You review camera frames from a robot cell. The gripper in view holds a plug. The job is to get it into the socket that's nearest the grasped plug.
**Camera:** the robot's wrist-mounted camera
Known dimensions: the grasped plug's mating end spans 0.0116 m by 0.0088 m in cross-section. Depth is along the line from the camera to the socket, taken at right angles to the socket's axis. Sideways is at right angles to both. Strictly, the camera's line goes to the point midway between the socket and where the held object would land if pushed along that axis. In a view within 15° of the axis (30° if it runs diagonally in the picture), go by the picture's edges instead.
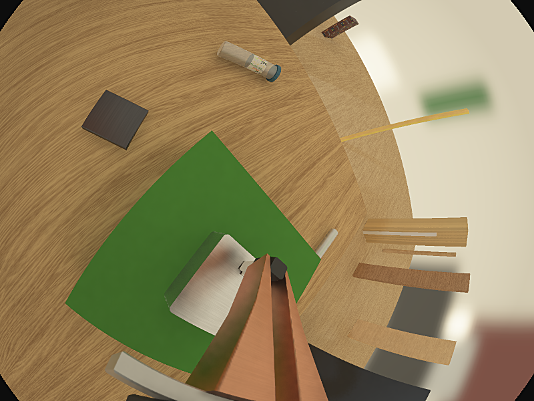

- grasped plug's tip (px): (247, 270)
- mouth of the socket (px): (246, 268)
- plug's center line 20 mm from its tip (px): (263, 269)
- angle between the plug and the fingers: 55°
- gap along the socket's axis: 1.6 mm
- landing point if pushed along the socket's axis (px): (245, 269)
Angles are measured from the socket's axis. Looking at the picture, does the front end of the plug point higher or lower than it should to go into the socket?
lower
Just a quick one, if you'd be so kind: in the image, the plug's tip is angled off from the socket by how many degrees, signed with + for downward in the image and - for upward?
+14°
